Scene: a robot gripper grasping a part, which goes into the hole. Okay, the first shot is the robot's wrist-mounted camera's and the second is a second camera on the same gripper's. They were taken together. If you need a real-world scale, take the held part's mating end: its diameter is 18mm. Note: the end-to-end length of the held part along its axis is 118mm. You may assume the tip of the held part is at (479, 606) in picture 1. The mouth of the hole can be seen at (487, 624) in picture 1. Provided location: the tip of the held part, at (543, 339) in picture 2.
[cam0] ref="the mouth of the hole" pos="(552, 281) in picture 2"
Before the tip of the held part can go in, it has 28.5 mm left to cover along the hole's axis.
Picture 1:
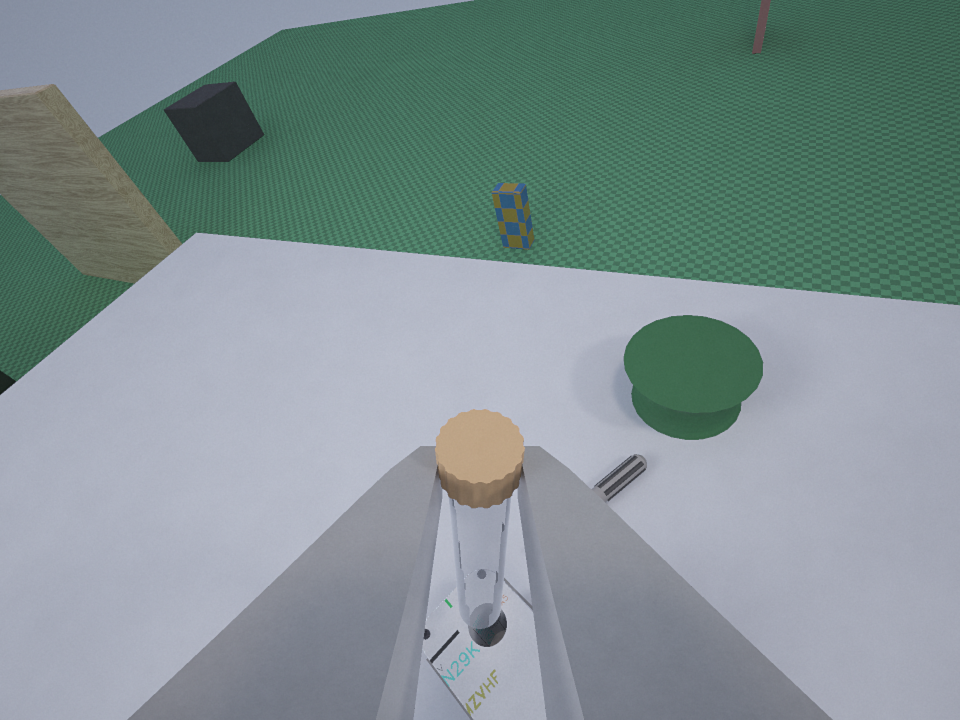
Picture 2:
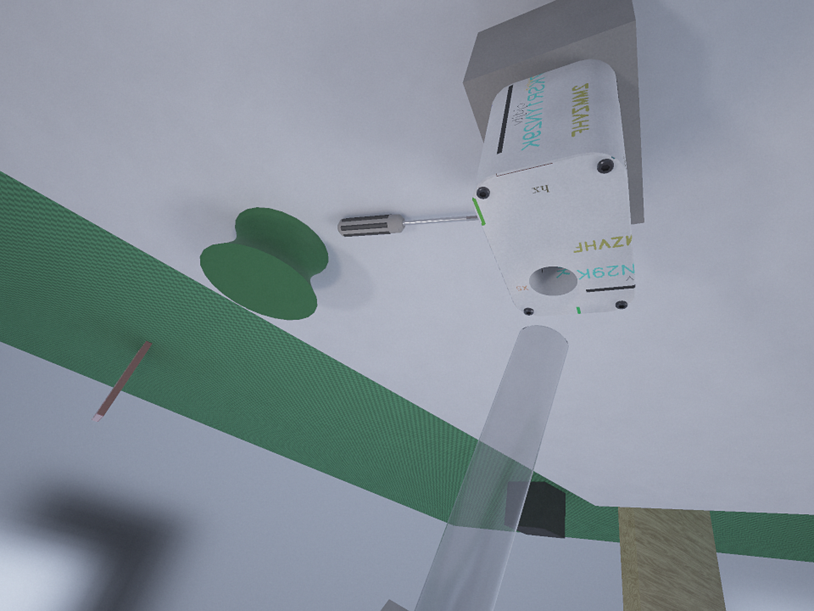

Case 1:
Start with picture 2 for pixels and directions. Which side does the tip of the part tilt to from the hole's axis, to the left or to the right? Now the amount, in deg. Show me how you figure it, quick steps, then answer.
Tip at (543, 339)
50 mm back along its center line: (500, 468)
If it were straight, that would be at (536, 482)
The difference has a component of 36.2 px to the left
At about 3.5 px/mm, that's 36.2 / 3.5 = 10.3 mm
Its back end leans asin(10.3 / 50) = 12° that way, so its tip points to the right
So: 12° right

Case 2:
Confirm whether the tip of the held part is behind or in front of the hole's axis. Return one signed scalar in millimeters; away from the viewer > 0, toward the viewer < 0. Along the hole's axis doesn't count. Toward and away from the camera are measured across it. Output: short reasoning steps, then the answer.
Picture 2: tip at (543, 339), hole at (552, 281)
Picture 1: tip at (479, 606), hole at (487, 624)
Let g be the gap along the axis, d the offset away from picture 2's camera, and s the offset to the right in picture 2
s ≈ -2.3 mm
In picture 2 it looks 21.1 mm out along the axis: 0.77 g + 0.64 d + 0.01 s = 21.1
In picture 1 it looks 7.1 mm out along the axis: 0.3 g + 0.94 d + 0.14 s = 7.1
Solving: g = 28.4 mm, d = -1.2 mm
So: -1.2

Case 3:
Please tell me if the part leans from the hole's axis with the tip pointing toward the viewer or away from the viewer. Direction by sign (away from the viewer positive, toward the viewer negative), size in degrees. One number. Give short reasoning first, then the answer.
If it were straight, the part would be seen about 58° from end-on
It's seen about 55° from end-on
Its back end leans 58 - 55 = 3° toward the viewer, so its tip points away from the viewer
So: 3
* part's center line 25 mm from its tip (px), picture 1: (479, 584)
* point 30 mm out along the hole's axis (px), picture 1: (473, 606)
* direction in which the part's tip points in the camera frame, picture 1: [0.00, 0.71, 0.71]
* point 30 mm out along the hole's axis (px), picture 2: (550, 345)
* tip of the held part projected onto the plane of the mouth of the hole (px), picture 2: (546, 279)
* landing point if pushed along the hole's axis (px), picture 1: (492, 623)
